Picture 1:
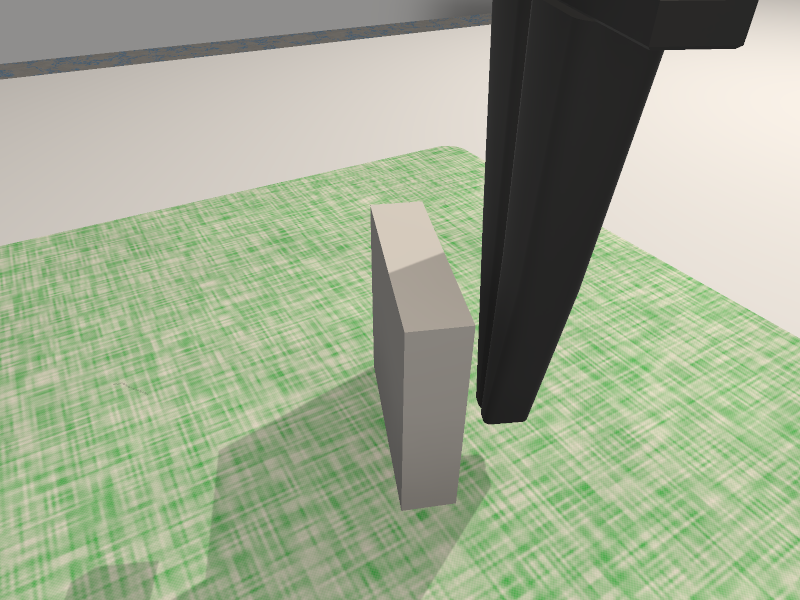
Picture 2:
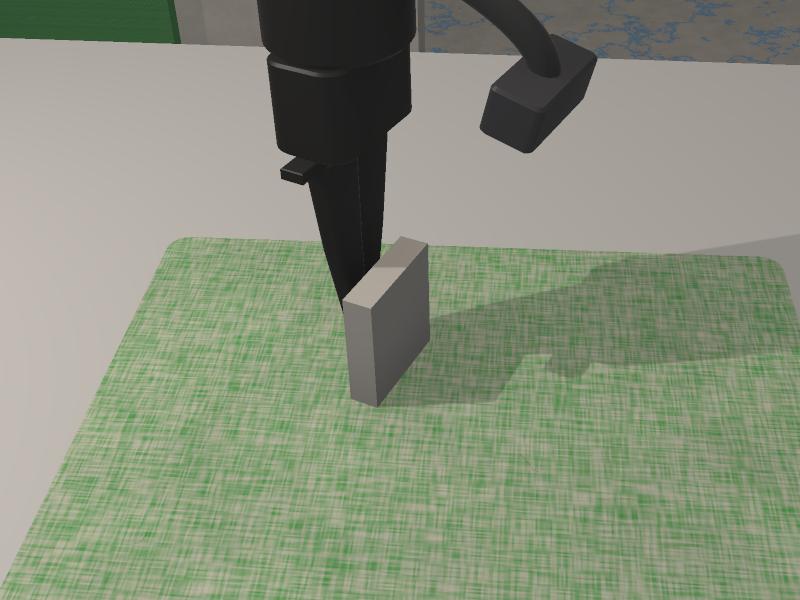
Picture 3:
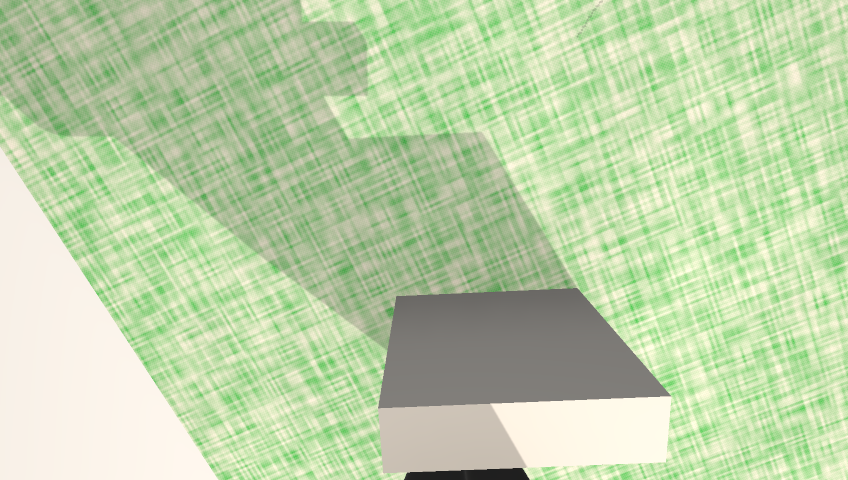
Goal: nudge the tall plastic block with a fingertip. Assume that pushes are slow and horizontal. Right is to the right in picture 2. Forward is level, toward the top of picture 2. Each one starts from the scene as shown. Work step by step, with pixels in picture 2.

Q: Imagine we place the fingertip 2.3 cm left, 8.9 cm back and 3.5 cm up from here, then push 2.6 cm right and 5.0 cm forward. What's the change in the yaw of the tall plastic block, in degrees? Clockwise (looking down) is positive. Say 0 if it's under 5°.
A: Center of mass: (389, 321)
Path: (300, 385) to (361, 315)
Looking along the push, its line passes 0.3 cm left of the center of mass.
That leaves almost no lever to turn it.
Answer: 0

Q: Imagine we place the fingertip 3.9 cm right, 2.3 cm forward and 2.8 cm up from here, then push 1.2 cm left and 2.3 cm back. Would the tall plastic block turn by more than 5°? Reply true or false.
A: Center of mass: (389, 321)
Path: (431, 252) to (410, 278)
The line of the push goes through the center of mass.
That leaves almost no lever to turn it.
Answer: false

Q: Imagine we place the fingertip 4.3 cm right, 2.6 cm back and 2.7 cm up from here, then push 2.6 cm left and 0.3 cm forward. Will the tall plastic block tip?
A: Center of mass: (389, 321)
Path: (440, 308) to (388, 306)
The push is 4.3 cm up, and the edge of the base is 0.9 cm past the center of mass.
Tipping takes table friction over about 0.2, and most tables have more.
Answer: Yes
